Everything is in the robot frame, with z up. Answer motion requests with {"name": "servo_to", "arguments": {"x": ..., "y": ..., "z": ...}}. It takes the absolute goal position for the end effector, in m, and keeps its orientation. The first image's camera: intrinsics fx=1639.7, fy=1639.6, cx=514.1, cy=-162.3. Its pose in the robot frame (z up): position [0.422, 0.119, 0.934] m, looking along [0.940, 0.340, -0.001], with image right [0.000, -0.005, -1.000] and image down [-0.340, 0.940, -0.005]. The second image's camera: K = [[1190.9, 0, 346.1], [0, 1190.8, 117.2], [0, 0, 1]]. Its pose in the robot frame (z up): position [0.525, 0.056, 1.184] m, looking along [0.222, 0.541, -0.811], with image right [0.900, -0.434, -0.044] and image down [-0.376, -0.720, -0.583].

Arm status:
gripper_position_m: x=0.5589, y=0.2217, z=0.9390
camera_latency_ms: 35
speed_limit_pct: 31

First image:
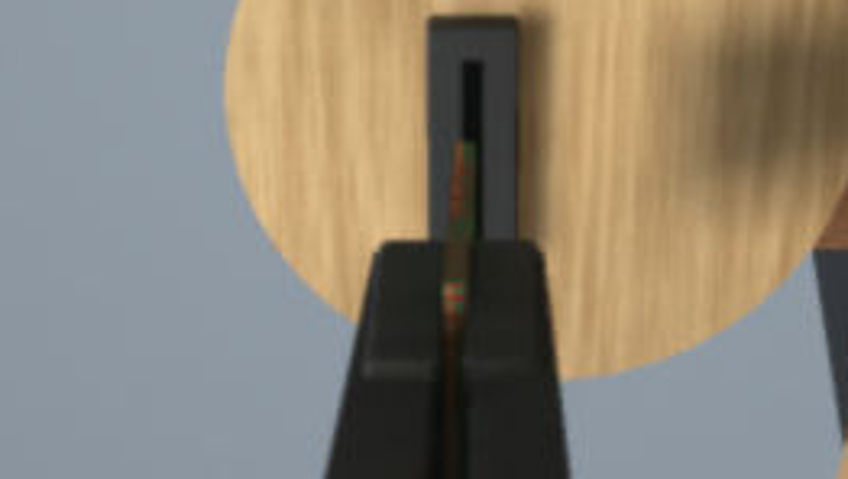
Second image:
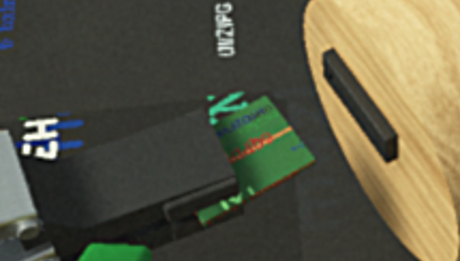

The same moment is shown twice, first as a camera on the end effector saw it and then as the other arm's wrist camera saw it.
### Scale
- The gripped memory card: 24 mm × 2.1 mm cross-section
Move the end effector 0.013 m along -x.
{"name": "servo_to", "arguments": {"x": 0.5459, "y": 0.2217, "z": 0.9390}}
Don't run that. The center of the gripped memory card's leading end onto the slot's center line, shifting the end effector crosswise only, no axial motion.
{"name": "servo_to", "arguments": {"x": 0.5591, "y": 0.2194, "z": 0.9386}}
